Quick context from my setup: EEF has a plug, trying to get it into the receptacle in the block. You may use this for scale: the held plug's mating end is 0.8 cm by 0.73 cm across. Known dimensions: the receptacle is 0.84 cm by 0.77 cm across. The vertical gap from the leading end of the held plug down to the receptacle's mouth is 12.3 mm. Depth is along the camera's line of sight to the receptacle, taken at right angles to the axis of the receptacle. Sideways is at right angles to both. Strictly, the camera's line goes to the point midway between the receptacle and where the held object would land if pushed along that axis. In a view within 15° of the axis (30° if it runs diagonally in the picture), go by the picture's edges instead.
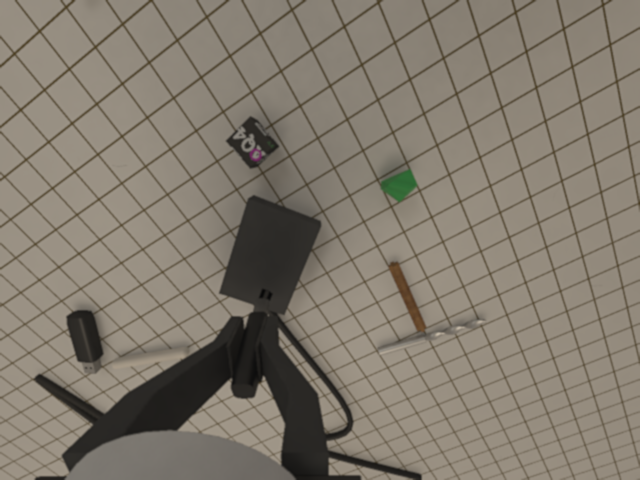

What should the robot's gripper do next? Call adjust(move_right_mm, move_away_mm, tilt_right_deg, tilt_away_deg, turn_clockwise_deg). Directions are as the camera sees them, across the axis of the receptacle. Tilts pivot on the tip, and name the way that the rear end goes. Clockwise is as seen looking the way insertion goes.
adjust(-0.1, 2.7, -6, -14, 22)
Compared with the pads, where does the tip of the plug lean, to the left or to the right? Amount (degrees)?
0 deg
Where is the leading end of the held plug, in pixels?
(263, 302)
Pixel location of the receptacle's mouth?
(265, 295)
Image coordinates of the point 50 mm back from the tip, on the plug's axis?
(243, 391)
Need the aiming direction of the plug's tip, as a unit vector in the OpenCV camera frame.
[-0.01, -0.56, 0.83]
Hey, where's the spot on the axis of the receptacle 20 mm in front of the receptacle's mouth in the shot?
(258, 314)
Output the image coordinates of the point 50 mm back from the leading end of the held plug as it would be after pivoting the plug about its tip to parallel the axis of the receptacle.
(237, 370)
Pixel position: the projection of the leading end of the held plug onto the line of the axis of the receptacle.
(261, 306)
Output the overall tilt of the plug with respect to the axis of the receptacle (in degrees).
16 deg
